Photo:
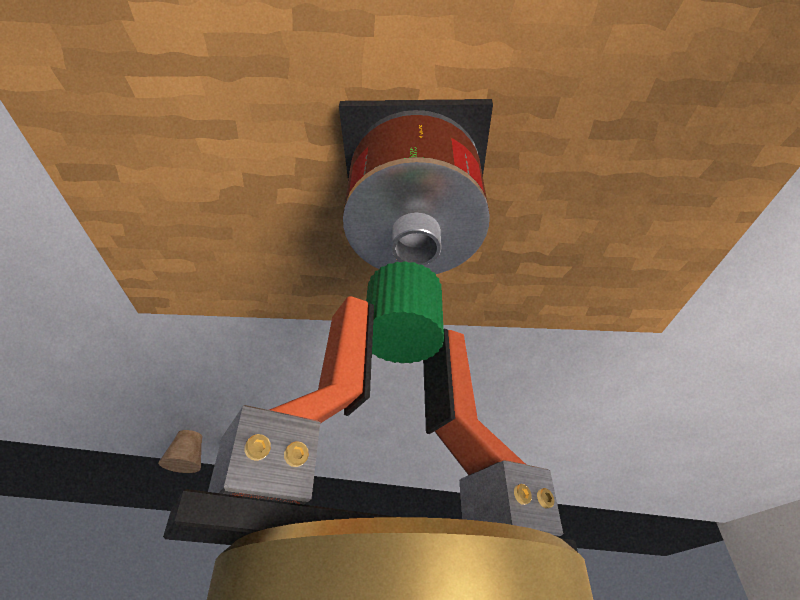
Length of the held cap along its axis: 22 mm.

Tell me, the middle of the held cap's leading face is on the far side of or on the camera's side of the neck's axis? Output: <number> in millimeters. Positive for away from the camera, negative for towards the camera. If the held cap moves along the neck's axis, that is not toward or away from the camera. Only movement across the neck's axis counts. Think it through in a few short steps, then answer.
Leading end at (404, 289), neck at (416, 249)
Gap along the axis ≈ 22.0 mm
Pushed straight on, it lands at (405, 244)
Its miss has a component of 4.2 px towards the camera
Scale that way ≈ 2.0 px/mm
Offset = 4.2 / 2.0 = 2.1 mm
Answer: -2.1
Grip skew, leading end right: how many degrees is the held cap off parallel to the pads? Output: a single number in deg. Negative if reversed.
4
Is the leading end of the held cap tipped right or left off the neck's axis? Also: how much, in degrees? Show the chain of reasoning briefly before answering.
Leading end at (404, 289)
20 mm back along its center line: (403, 335)
If it were straight, that would be at (404, 337)
The difference has a component of 1.1 px left
At about 3.26 px/mm, that's 1.1 / 3.26 = 0.3 mm
Its back end leans asin(0.3 / 20) = 1° that way, so its leading end points right
Answer: right, 1°
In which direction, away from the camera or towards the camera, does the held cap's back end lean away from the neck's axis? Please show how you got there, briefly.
If it were straight, the held cap would be seen about 48° from end-on
It's seen about 45° from end-on
Its back end leans 48 - 45 = 3° towards the camera, so its leading end points away from the camera
Answer: towards
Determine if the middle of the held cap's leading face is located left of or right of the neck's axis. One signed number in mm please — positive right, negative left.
-4.2
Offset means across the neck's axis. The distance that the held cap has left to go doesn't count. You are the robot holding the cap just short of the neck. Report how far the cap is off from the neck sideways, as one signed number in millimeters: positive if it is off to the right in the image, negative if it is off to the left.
-4.2 mm
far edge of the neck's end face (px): (416, 266)
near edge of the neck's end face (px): (416, 229)
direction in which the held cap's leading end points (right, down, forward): [0.03, -0.72, 0.69]
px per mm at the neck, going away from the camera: 2.0
